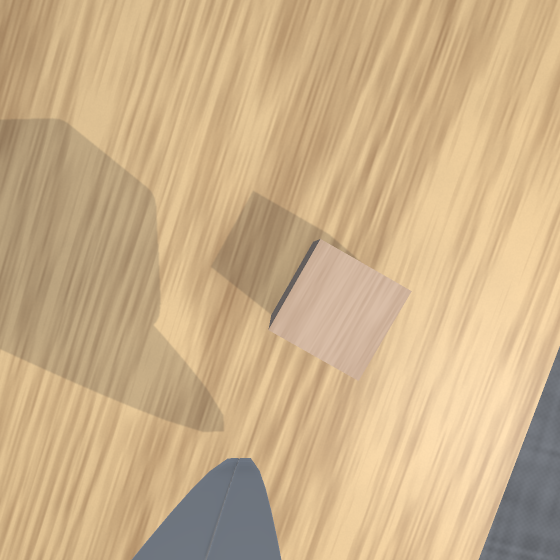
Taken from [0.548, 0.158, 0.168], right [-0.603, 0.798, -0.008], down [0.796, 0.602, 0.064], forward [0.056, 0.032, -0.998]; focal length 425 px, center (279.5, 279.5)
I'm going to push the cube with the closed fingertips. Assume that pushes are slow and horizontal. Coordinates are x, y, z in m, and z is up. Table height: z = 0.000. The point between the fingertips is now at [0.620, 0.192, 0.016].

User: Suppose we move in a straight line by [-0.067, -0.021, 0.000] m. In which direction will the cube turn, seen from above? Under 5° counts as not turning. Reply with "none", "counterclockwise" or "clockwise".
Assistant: clockwise

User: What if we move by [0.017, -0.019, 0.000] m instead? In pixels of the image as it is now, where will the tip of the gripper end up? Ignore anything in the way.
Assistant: [171, 471]

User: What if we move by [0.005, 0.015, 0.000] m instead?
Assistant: [265, 499]
